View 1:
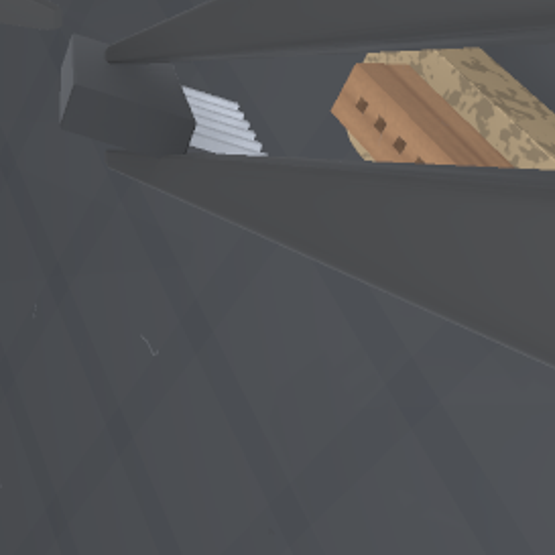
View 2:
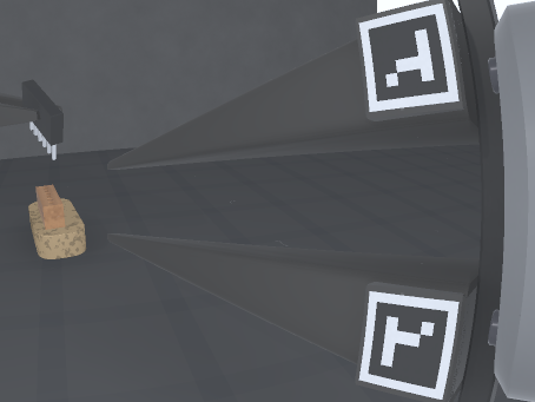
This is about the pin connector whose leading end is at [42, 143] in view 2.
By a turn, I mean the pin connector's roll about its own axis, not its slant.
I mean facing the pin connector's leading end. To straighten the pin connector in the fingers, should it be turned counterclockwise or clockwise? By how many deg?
Clockwise, 16 deg
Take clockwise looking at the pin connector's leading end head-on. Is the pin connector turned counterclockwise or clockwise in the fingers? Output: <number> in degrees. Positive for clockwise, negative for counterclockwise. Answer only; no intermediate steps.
-16
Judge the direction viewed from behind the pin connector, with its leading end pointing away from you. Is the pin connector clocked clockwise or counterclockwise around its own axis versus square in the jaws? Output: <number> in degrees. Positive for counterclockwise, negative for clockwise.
-16
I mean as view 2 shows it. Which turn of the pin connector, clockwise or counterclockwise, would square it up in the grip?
Counterclockwise
